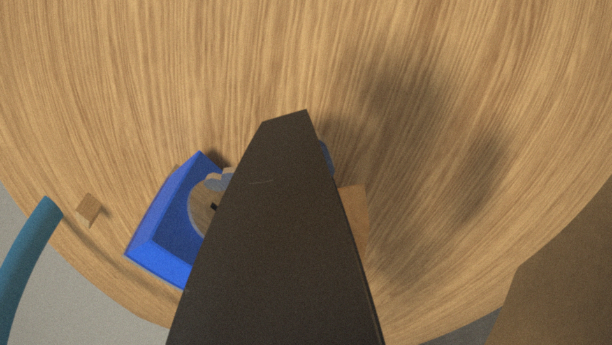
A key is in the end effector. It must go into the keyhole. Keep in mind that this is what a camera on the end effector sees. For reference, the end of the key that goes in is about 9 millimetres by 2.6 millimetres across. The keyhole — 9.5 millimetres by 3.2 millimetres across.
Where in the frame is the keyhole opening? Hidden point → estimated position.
(219, 210)
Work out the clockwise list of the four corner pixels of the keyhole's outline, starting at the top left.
(212, 201), (227, 213), (225, 219), (209, 207)
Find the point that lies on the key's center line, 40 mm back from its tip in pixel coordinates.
(303, 160)
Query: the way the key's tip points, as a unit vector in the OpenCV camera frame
[-0.95, 0.21, 0.24]
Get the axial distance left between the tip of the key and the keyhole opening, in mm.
10.5 mm
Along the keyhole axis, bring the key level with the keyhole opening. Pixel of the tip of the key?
(192, 193)
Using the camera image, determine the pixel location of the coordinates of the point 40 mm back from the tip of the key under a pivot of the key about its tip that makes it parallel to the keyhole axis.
(284, 132)
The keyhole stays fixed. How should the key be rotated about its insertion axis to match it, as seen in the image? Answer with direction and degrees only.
clockwise 9 degrees
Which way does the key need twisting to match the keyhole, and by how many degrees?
Clockwise, 9°
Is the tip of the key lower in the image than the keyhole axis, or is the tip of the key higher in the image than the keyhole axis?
higher
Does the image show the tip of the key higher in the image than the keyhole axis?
yes
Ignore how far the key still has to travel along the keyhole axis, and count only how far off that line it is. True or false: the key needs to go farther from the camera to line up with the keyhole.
True
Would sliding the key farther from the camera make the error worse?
No
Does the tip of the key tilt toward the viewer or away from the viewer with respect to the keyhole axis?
toward
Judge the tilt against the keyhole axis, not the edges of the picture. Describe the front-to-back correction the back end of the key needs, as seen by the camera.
Leaning toward the camera
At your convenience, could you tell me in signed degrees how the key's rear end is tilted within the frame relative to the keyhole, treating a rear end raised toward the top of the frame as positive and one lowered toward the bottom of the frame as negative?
-15°
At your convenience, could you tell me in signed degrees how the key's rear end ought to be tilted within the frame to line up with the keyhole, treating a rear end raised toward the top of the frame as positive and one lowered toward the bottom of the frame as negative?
+15°
